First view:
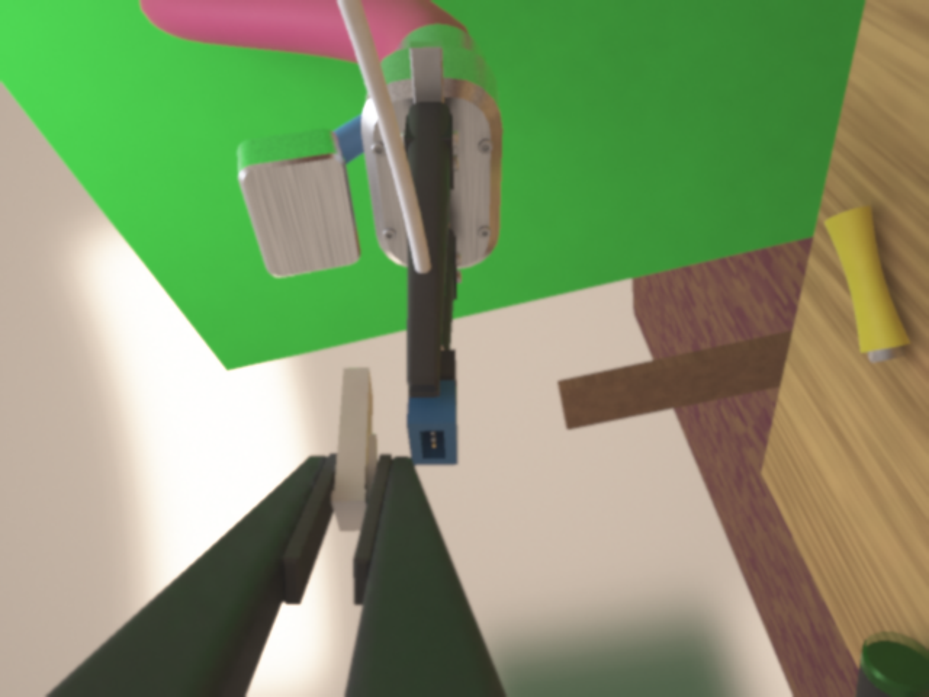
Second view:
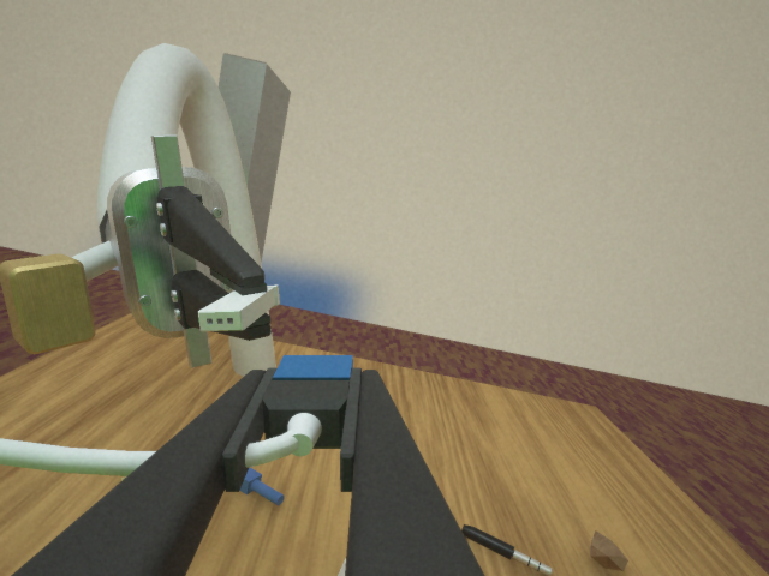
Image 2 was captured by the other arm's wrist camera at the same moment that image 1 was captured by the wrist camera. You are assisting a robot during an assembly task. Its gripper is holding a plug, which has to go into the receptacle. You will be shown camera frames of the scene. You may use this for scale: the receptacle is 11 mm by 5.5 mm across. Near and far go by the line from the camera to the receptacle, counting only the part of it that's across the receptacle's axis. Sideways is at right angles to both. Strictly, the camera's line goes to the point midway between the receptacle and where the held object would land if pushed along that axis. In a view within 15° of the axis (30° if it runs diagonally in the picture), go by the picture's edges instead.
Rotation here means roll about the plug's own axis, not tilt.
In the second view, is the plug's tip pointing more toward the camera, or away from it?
Toward
